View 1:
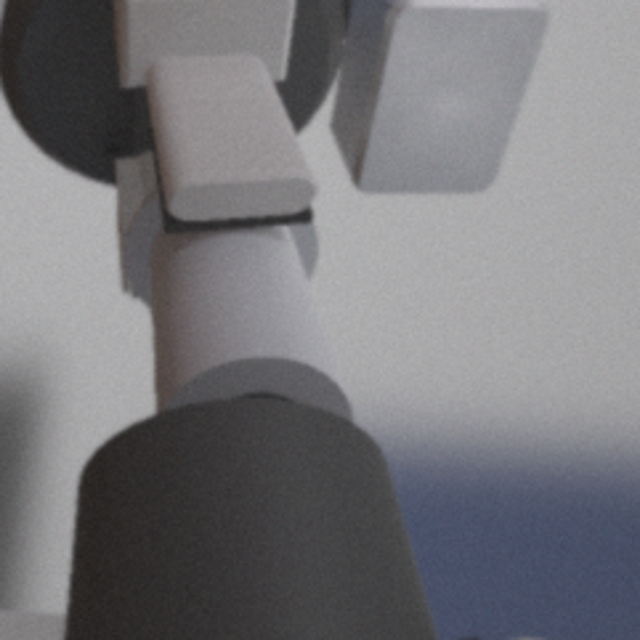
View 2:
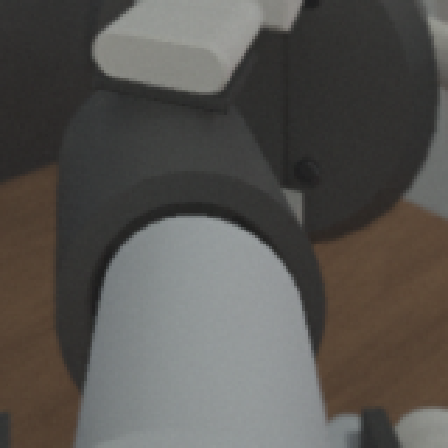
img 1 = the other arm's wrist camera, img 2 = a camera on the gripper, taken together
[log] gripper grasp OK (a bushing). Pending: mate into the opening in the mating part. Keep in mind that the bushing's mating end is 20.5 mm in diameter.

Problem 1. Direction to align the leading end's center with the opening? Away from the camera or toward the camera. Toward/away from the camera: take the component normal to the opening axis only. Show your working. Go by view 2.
View 2: leading end at (200, 317), opening at (190, 308)
View 1: leading end at (255, 434), opening at (232, 491)
Let g be the gap along the axis, d the offset away from view 2's camera, and s the offset to the right in view 2
s ≈ 0.8 mm
In view 2 it looks 0.9 mm out along the axis: 0.6 g + 0.8 d - 0.01 s = 0.9
In view 1 it looks 4.6 mm out along the axis: 0.9 g + 0.16 d + 0.4 s = 4.6
Solving: g = 5.3 mm, d = -2.8 mm
So: away
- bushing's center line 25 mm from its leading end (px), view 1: (225, 269)
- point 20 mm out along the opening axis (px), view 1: (215, 310)
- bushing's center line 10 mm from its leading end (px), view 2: (201, 402)
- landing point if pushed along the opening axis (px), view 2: (191, 281)
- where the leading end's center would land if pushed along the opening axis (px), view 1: (262, 490)
